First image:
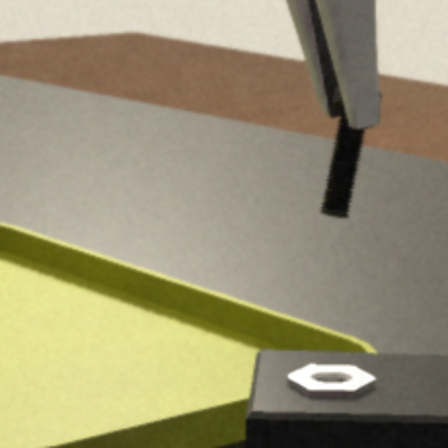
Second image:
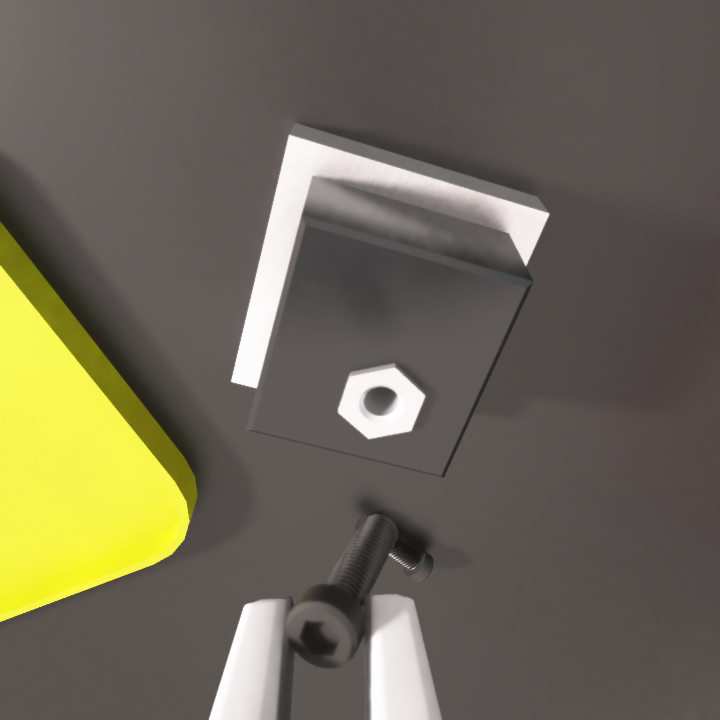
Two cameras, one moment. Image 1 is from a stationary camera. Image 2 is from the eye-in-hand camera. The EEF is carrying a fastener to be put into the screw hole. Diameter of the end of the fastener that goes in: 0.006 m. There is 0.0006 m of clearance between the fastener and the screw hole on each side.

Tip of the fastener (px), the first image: x=334, y=215
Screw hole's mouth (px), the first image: x=331, y=377
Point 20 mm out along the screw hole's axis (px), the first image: x=336, y=283
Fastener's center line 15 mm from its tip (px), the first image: x=348, y=143
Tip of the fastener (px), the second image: x=380, y=530
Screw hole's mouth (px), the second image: x=381, y=404
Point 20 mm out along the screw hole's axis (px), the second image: x=382, y=468
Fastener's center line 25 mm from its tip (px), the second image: x=324, y=629
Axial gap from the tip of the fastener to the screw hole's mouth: 34 mm
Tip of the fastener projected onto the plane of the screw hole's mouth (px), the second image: x=378, y=408
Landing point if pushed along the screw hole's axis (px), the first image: x=326, y=376
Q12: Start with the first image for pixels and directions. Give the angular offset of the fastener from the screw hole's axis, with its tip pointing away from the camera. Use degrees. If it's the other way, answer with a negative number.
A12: -20
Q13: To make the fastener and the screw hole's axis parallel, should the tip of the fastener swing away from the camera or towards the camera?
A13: Away
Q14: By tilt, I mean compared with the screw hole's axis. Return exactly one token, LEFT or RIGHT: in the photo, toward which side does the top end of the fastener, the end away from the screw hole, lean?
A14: RIGHT
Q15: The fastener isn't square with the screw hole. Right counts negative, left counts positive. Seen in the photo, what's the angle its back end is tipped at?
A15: -8°
